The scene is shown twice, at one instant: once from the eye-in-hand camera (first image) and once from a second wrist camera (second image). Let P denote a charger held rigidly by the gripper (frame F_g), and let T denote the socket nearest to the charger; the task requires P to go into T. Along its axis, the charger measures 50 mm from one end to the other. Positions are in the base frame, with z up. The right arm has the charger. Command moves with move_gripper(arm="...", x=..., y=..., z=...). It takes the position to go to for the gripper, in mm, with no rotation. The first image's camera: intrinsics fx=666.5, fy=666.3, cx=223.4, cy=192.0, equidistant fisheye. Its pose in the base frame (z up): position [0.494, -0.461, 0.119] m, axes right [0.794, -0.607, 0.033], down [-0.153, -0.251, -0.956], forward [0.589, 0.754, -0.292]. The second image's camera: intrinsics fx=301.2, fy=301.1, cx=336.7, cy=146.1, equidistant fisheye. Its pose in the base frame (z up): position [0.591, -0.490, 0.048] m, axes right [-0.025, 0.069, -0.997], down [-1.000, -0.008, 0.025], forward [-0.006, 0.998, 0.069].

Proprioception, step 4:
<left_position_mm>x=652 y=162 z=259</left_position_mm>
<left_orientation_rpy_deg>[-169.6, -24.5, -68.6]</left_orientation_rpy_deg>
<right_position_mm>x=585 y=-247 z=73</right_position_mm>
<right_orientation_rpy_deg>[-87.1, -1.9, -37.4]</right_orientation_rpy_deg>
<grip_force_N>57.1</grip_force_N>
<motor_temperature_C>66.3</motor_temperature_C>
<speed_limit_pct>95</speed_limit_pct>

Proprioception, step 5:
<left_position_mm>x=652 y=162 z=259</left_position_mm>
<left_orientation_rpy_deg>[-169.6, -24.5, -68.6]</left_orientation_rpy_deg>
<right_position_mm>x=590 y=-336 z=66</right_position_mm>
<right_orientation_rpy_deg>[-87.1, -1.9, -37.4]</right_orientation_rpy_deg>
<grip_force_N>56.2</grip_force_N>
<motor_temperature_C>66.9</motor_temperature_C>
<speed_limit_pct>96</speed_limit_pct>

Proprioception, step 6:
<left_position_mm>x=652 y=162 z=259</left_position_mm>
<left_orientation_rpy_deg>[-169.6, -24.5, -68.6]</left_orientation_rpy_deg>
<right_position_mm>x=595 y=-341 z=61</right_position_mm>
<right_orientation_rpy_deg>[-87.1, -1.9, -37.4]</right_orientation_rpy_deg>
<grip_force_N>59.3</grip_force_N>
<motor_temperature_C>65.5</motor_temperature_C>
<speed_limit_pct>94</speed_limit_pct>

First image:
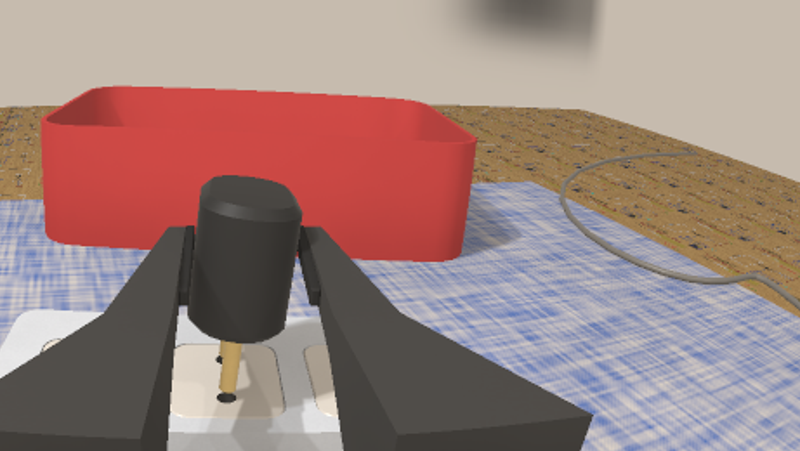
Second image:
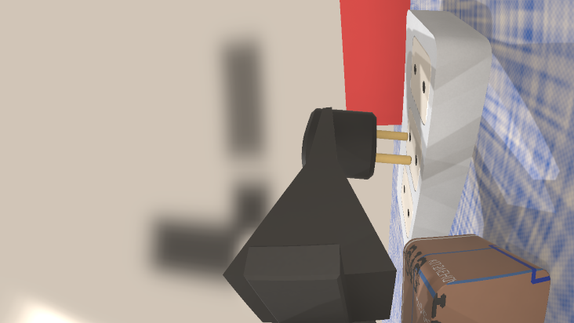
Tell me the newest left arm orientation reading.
[-169.6, -24.5, -68.6]

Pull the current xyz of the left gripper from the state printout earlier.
x=652 y=162 z=259
